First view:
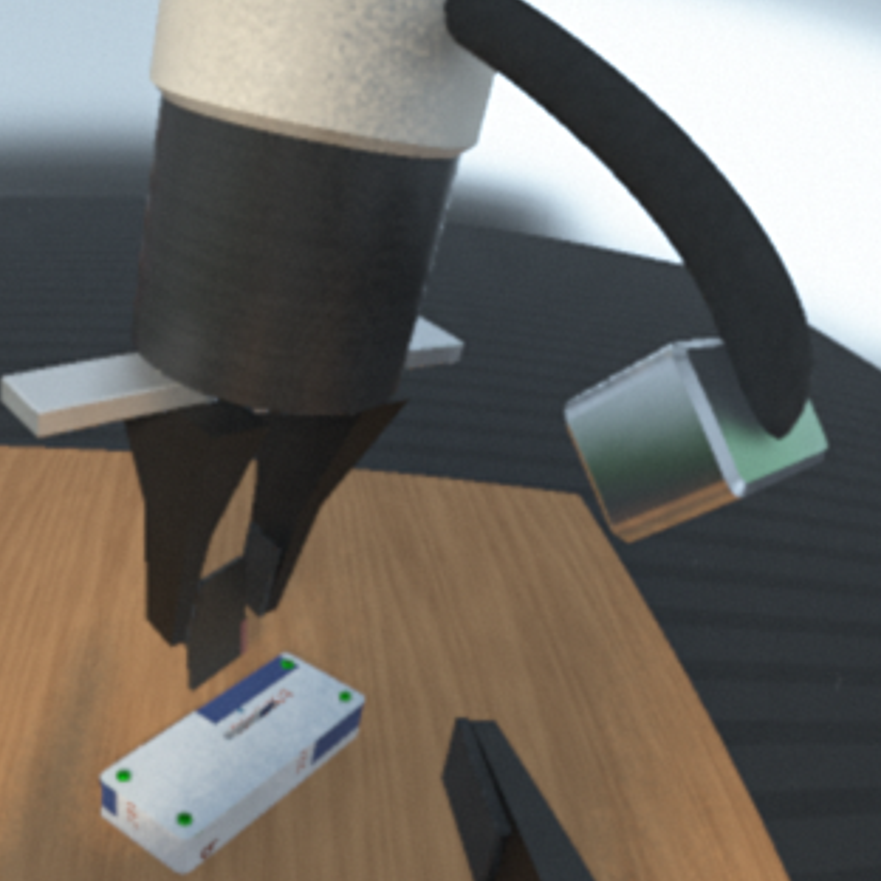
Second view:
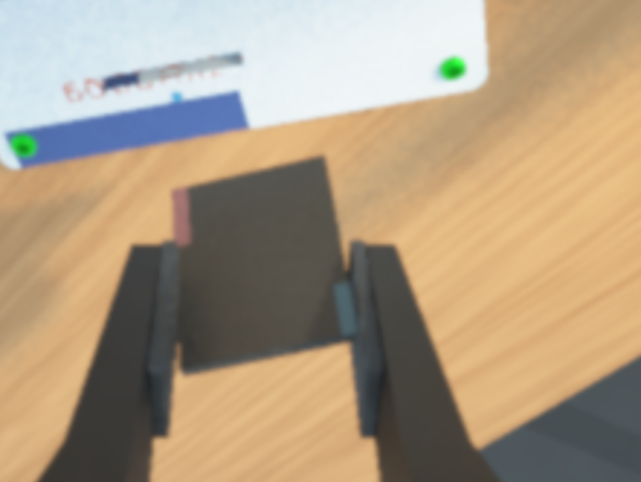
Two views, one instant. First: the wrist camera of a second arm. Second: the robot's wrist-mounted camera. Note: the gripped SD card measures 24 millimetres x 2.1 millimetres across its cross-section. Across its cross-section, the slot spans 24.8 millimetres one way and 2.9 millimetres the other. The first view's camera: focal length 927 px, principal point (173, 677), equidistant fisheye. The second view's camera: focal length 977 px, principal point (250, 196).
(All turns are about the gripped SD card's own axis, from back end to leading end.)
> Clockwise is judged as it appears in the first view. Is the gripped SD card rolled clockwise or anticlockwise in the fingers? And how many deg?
anticlockwise, 14°
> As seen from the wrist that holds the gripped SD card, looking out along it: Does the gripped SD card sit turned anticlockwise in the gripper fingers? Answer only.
yes
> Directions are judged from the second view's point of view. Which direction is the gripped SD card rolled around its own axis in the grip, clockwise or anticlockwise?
anticlockwise
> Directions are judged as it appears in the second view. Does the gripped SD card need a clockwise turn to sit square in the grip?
yes
